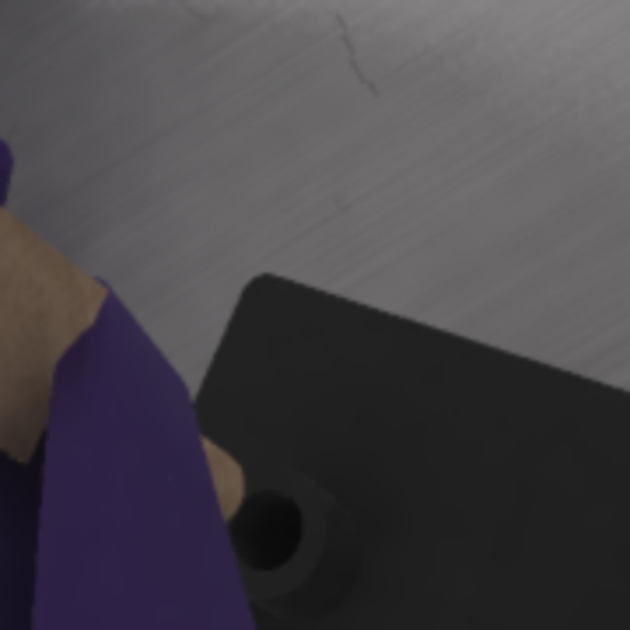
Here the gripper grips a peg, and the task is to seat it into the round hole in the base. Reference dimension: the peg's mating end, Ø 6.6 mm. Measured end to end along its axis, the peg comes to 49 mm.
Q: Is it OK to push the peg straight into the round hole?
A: Yes. It's lined up and straight, so push it straight in.
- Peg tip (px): (209, 490)
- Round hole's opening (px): (266, 529)
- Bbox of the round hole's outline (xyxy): [231, 489, 303, 571]
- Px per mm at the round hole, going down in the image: 11.4
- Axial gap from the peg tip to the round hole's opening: 12 mm
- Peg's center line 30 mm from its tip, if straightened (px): (29, 363)
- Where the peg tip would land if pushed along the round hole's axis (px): (267, 530)
